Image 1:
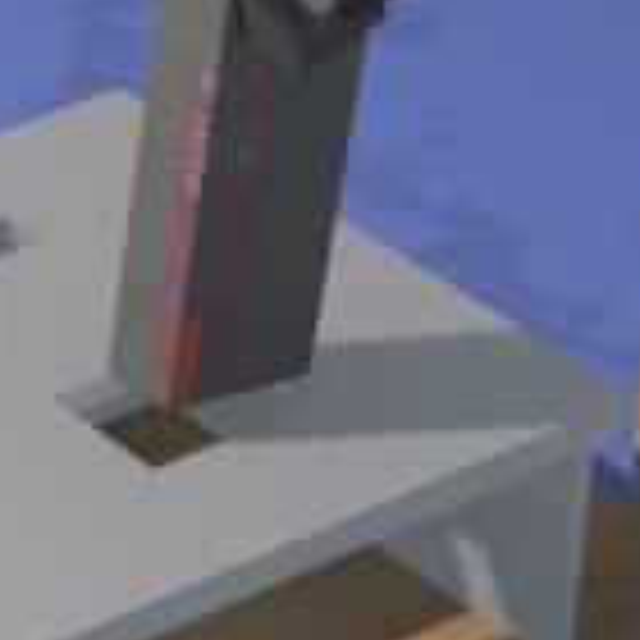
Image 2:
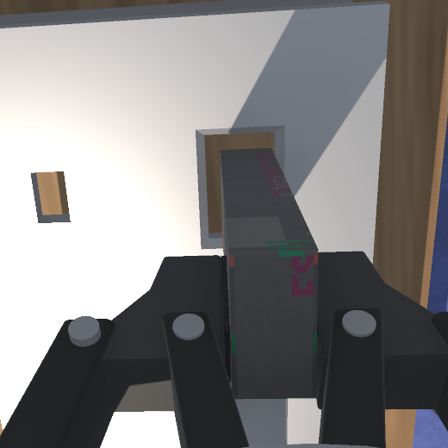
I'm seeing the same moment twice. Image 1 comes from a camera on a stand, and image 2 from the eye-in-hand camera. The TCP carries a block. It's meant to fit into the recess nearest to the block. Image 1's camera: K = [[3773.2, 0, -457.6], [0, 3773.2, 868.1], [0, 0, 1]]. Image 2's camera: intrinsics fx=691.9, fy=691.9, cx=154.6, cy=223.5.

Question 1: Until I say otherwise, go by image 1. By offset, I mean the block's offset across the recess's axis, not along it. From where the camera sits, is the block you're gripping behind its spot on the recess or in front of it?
In front

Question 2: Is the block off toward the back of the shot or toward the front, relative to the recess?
Toward the front

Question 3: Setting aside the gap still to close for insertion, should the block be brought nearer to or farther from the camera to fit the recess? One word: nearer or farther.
farther

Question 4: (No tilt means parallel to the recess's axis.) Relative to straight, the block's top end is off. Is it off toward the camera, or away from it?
away

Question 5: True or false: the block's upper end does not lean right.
false

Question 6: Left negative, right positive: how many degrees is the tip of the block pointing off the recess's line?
-5.8°
